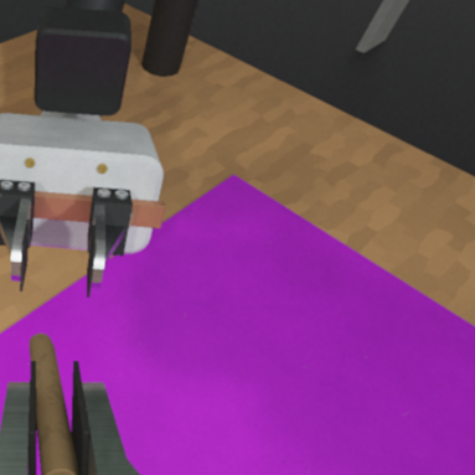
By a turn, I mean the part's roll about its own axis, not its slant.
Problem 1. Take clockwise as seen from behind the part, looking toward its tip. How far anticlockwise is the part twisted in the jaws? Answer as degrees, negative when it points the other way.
22

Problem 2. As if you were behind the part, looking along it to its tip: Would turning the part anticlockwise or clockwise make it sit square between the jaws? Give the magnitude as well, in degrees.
Clockwise, 22°

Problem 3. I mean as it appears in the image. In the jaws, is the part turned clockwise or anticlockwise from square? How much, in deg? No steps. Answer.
Anticlockwise, 22°
